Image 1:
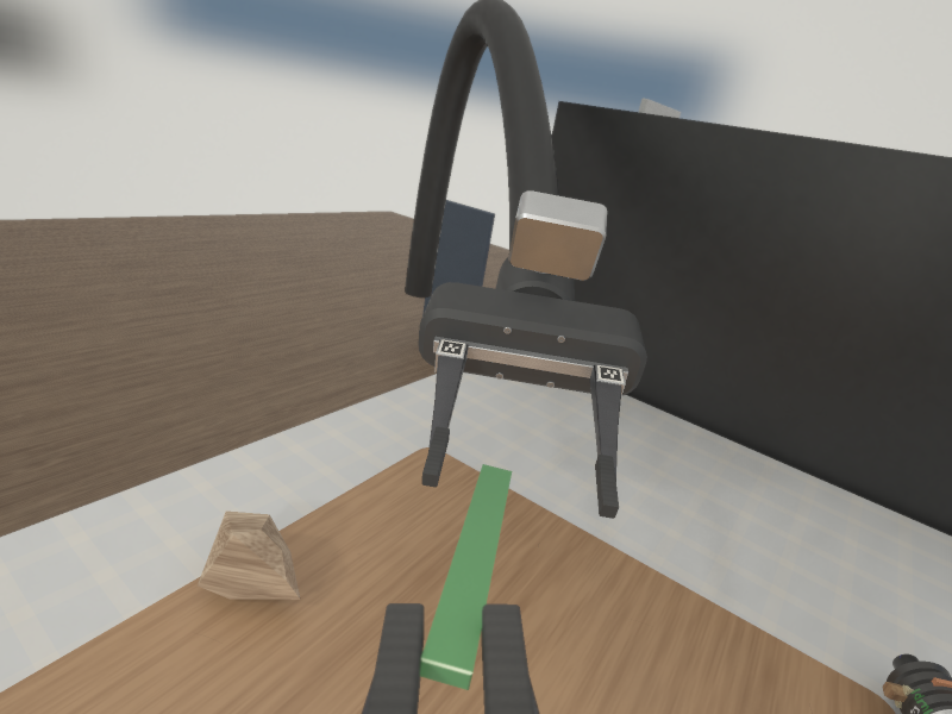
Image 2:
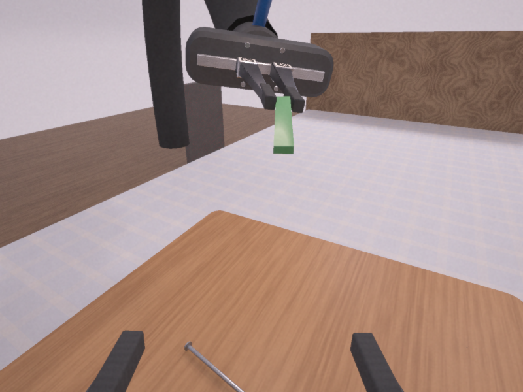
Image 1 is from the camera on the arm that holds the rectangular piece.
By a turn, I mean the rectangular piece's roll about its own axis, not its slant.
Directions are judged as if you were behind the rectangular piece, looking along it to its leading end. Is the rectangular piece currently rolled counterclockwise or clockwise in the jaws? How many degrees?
clockwise, 9°
